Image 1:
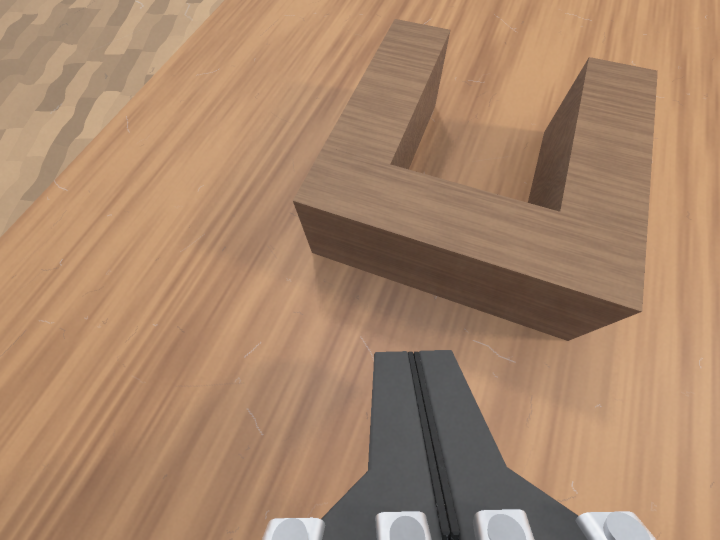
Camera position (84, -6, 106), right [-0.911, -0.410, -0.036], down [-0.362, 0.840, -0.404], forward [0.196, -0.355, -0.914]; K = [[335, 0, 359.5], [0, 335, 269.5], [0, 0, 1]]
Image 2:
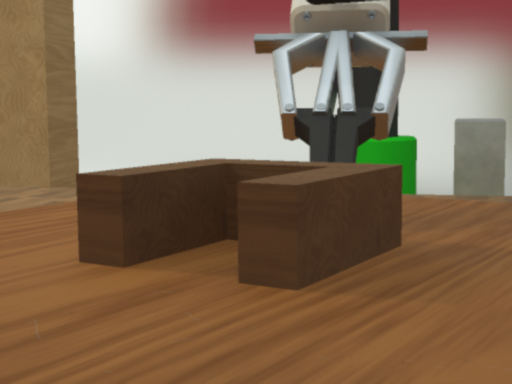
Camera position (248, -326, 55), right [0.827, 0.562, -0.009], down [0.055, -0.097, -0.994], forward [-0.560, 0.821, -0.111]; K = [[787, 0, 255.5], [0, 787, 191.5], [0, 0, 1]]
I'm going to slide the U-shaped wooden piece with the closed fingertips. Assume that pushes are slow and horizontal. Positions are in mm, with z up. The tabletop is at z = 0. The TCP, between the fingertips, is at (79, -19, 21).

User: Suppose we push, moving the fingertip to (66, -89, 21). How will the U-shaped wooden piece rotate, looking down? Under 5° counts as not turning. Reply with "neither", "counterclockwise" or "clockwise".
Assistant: counterclockwise

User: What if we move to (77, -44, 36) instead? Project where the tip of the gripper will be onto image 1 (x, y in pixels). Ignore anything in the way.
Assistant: (467, 265)

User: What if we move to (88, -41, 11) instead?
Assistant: (409, 293)

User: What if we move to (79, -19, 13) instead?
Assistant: (409, 375)

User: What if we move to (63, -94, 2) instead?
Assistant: (522, 203)

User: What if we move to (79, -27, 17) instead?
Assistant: (421, 346)
